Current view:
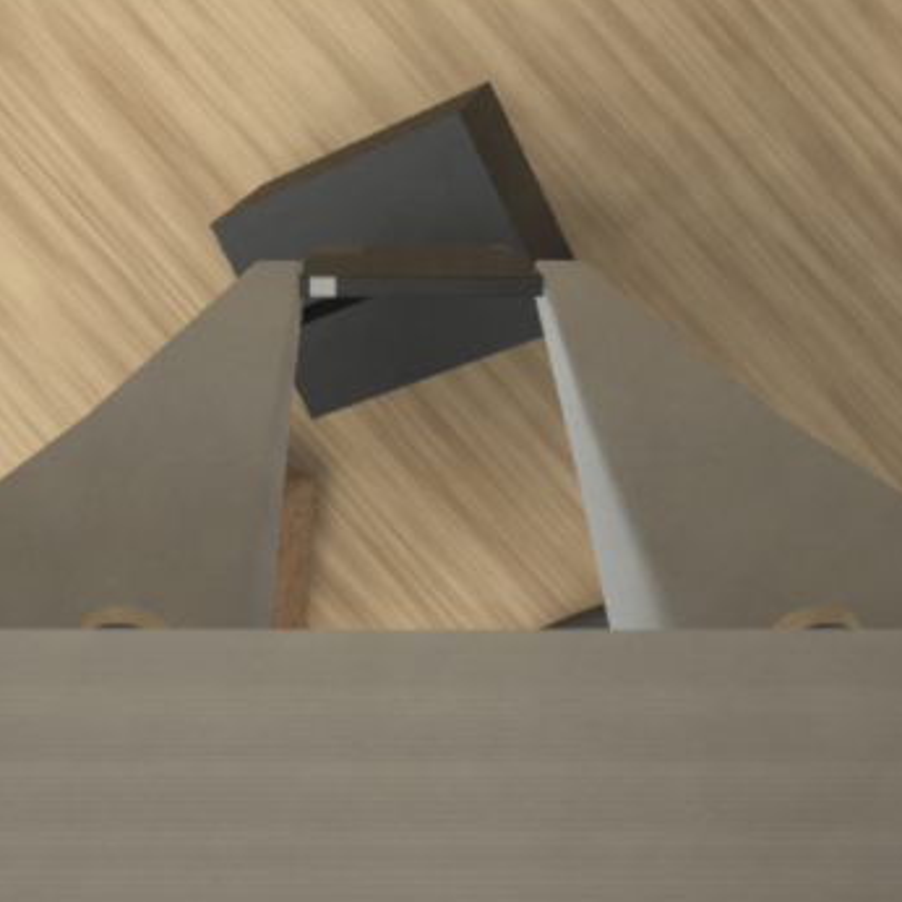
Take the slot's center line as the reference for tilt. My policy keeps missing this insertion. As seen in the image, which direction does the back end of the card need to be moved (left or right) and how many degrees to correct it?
Left, 16 degrees

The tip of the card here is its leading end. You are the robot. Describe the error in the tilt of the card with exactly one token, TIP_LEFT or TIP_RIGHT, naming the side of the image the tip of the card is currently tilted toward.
TIP_LEFT

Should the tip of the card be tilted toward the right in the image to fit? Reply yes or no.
yes

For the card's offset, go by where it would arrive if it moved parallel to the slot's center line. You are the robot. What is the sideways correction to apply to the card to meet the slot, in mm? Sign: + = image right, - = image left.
-11.6 mm

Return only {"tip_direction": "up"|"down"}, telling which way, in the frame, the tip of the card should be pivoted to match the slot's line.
{"tip_direction": "up"}

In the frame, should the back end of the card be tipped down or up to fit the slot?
down

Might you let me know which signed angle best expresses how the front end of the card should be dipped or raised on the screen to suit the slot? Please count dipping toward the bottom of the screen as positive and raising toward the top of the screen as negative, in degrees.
-14°

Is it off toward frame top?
Yes

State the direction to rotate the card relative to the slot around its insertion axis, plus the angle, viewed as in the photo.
counterclockwise, 26°

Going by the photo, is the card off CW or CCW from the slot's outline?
It's off 26° CW.
